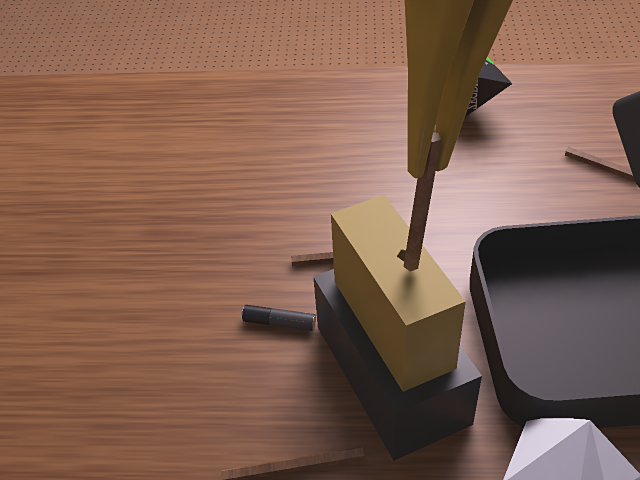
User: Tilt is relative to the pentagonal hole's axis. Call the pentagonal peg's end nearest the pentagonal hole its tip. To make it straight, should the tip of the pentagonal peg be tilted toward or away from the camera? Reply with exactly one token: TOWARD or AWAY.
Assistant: AWAY
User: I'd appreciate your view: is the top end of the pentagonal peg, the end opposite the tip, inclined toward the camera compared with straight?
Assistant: No
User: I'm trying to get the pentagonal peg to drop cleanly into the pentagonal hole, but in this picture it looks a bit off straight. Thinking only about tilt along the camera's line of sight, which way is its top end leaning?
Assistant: Away from the camera
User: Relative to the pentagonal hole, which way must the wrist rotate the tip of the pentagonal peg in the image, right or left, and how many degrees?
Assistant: Right, 5 degrees
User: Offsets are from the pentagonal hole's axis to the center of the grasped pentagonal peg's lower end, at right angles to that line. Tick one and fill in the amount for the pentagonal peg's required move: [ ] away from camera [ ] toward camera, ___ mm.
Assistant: Away from camera, 9.9 mm
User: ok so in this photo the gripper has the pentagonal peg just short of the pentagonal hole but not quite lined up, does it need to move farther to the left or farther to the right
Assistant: farther to the left
